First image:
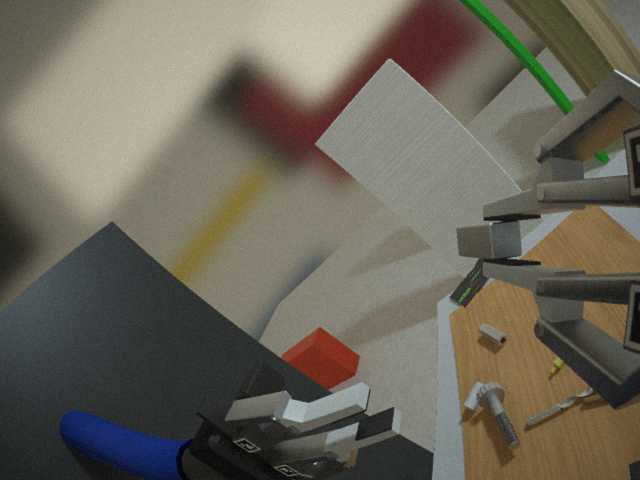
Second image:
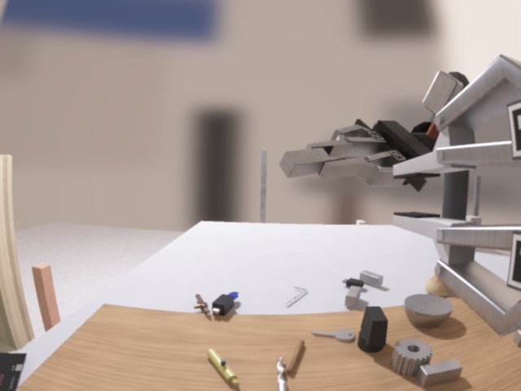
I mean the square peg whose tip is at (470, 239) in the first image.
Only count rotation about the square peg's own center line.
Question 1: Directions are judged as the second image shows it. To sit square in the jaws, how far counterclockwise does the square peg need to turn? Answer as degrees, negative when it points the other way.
6

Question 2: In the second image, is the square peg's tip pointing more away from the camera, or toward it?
Toward

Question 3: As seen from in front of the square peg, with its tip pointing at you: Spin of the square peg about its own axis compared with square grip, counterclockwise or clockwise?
Clockwise

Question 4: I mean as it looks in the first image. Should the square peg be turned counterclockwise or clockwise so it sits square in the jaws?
Clockwise
